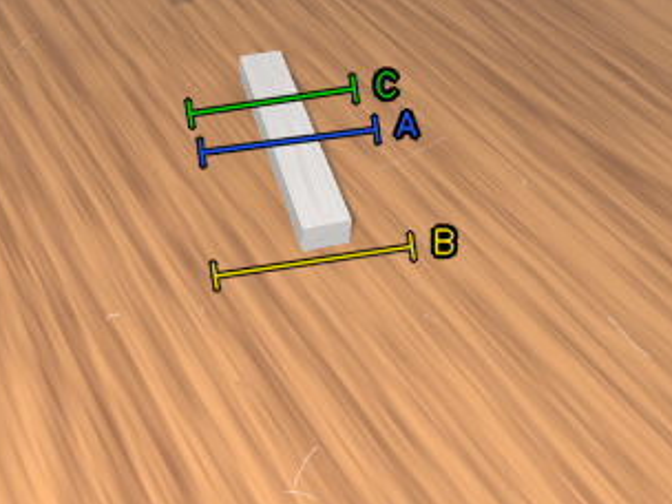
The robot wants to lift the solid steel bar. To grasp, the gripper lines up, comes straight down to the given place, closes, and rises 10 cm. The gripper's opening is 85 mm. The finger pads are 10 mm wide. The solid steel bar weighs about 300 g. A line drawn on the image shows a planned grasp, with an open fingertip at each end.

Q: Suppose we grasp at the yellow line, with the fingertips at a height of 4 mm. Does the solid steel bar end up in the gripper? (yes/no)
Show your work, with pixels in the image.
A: Open fingertips: (214, 276) and (411, 246)
Way in: clear.
Between the pads: nothing. They close 5 mm to the side of it.
Answer: no
